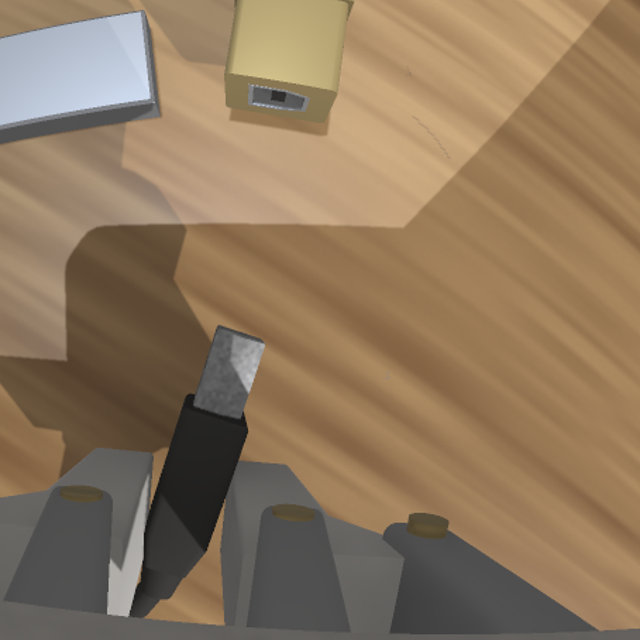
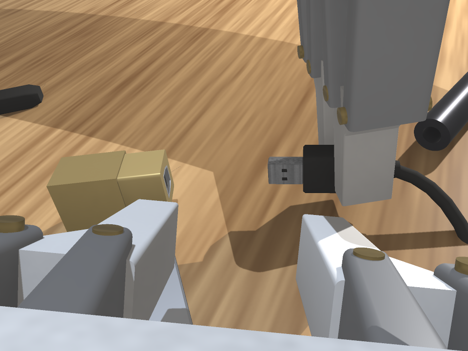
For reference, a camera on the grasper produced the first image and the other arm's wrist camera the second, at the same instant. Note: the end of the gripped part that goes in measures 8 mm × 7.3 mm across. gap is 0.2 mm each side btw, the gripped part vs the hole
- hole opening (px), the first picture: x=278, y=99
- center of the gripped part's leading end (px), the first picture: x=241, y=333
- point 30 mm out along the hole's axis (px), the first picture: x=247, y=290
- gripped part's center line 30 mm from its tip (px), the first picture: x=181, y=516
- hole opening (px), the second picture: x=167, y=180
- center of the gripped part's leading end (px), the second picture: x=268, y=168
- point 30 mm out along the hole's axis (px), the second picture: x=250, y=171
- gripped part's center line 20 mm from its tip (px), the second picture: x=326, y=168
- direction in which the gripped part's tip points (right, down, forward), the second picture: [-0.99, 0.00, 0.17]
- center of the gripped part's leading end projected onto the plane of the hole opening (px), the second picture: x=167, y=179
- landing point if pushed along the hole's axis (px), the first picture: x=278, y=99
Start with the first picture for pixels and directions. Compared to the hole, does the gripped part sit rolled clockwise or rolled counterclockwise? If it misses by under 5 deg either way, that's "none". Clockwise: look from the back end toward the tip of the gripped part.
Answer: none
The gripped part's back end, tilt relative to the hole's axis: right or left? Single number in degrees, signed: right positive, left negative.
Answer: -8
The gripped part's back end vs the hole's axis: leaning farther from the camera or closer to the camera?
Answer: farther
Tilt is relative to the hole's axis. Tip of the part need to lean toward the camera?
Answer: No
